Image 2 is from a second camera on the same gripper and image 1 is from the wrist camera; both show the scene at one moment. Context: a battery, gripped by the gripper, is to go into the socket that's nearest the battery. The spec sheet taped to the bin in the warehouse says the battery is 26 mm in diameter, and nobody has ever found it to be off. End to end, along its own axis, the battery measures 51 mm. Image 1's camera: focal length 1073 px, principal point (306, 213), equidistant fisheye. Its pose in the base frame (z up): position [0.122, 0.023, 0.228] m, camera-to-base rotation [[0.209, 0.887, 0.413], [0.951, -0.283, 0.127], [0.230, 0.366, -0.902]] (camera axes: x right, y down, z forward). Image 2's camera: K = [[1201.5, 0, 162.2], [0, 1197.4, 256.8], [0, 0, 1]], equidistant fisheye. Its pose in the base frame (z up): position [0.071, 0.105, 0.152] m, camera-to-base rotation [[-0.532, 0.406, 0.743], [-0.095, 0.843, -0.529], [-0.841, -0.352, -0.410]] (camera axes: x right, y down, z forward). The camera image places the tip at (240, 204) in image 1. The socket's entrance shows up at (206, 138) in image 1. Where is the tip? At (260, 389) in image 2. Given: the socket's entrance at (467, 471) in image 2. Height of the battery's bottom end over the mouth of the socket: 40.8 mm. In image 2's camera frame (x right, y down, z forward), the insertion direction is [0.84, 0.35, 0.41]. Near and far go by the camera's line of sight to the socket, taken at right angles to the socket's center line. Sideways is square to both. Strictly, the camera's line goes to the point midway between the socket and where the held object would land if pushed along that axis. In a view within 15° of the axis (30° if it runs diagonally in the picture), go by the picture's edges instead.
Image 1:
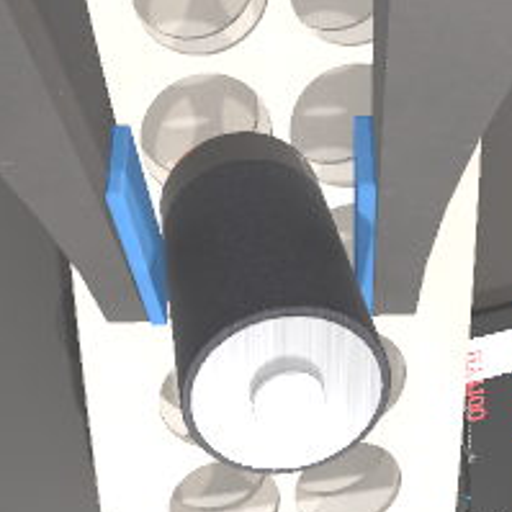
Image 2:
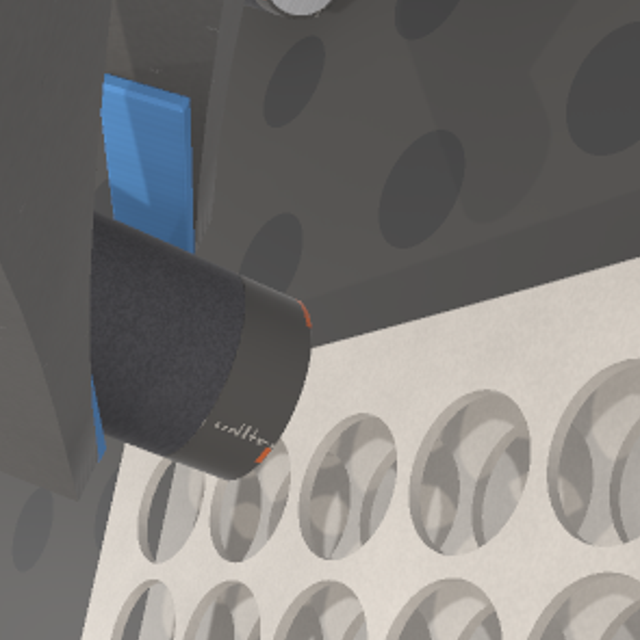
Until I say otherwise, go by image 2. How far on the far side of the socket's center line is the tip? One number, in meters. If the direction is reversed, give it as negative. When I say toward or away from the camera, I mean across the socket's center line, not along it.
-0.0015

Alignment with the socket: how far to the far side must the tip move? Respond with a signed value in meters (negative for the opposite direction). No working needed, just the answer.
0.0015

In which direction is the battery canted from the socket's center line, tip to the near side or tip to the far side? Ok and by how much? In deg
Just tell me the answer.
near side, 7.3°

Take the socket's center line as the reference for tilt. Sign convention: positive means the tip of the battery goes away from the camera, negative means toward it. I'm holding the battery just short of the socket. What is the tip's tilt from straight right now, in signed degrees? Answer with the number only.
-7.3

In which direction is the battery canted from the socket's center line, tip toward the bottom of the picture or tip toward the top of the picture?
down

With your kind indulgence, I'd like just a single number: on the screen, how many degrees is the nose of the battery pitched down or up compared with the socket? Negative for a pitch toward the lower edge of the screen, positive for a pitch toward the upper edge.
-1.5°
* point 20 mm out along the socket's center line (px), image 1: (222, 171)
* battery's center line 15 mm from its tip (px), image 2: (161, 349)
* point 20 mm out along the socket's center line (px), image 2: (369, 436)
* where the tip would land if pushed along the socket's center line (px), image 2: (475, 468)
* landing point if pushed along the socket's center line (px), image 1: (204, 129)

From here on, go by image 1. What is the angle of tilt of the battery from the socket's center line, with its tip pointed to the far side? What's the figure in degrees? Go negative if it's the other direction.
-4.6

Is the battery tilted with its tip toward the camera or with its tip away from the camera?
It's tilted 4.6° with its tip toward the camera.
